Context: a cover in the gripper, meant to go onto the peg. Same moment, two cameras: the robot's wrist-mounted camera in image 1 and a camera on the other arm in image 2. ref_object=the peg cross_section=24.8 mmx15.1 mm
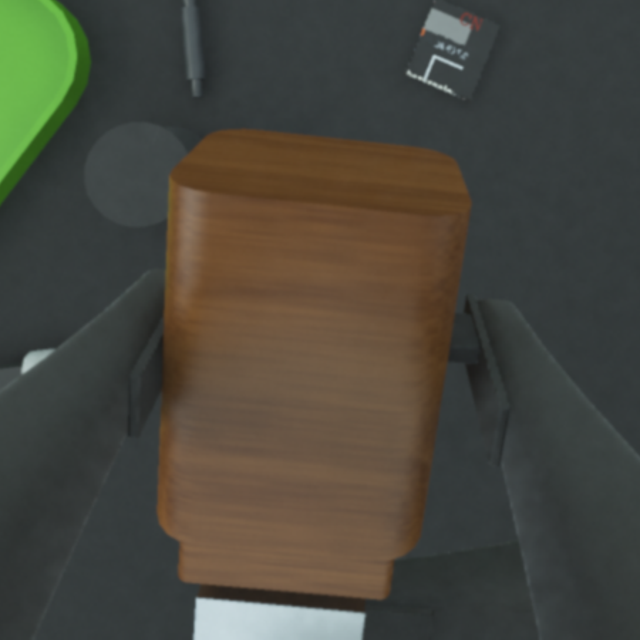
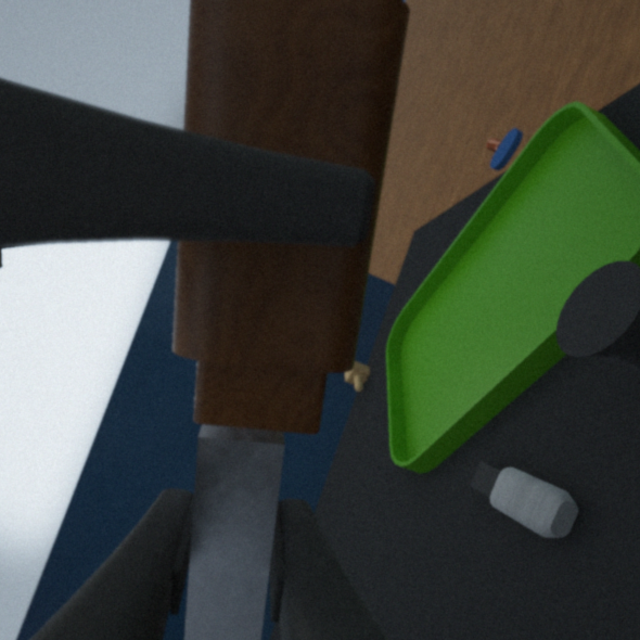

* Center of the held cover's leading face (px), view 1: [292, 531]
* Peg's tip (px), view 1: [288, 561]
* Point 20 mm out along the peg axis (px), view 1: [298, 454]
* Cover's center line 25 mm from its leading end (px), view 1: [305, 395]
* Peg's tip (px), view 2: [244, 416]
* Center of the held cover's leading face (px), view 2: [257, 400]
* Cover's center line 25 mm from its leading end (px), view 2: [270, 269]
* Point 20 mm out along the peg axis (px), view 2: [253, 315]
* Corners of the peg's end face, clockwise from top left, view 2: [211, 393], [279, 399], [284, 444], [198, 436]
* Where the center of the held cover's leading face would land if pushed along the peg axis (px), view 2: [255, 417]
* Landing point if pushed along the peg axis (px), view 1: [291, 549]

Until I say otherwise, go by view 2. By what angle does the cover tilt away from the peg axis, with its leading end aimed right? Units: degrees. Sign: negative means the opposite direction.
0

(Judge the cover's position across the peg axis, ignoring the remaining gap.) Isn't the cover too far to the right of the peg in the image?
Yes

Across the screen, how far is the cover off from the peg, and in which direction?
2.3 mm to the right

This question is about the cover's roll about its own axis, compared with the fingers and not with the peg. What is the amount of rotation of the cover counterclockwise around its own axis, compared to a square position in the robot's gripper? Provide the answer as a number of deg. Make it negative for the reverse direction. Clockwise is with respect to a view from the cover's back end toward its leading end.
-1

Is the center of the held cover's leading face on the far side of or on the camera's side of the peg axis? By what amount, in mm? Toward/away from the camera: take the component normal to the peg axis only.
0.1 mm to the camera's side
